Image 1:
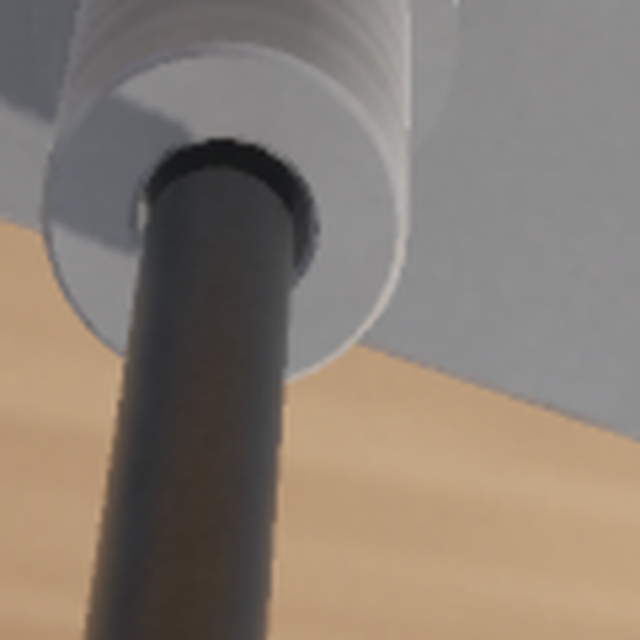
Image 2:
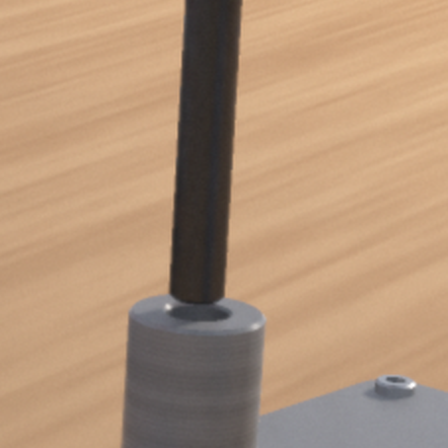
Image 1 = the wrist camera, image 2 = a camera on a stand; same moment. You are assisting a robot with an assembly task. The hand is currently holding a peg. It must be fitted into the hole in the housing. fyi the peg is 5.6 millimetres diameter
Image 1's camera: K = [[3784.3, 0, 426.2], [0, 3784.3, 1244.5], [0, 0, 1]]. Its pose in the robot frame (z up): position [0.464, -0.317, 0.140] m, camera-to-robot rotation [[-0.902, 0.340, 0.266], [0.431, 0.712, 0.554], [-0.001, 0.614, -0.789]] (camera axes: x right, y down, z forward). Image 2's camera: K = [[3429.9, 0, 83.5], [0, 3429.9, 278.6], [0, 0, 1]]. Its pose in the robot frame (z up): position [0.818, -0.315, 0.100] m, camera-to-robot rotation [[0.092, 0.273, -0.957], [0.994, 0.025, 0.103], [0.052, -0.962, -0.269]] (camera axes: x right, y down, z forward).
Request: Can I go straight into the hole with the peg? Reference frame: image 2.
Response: Yes. It's lined up and straight, so slide it straight in.
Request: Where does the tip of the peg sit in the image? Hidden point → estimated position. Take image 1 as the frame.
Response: [219, 236]
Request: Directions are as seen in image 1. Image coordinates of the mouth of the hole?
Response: [224, 225]
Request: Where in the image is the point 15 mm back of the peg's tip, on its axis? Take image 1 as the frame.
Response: [200, 414]
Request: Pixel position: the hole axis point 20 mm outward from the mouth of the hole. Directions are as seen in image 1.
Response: [197, 470]
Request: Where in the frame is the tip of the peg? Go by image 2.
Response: [196, 298]
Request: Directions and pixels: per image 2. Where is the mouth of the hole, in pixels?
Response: [197, 311]
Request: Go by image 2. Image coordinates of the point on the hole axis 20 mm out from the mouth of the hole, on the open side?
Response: [210, 114]
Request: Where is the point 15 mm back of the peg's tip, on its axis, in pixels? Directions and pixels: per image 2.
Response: [205, 150]
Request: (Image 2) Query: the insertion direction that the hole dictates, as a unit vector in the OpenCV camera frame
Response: [-0.05, 0.96, 0.27]
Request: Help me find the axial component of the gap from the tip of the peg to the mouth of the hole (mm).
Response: 1 mm
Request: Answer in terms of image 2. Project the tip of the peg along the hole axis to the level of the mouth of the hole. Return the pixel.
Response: [195, 311]
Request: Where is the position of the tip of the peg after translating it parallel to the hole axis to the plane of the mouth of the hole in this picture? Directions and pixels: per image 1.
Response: [221, 221]
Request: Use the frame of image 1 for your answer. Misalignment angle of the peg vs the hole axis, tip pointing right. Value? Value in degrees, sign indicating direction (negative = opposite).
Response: 0
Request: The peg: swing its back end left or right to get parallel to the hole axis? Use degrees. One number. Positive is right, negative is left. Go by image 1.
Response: 0
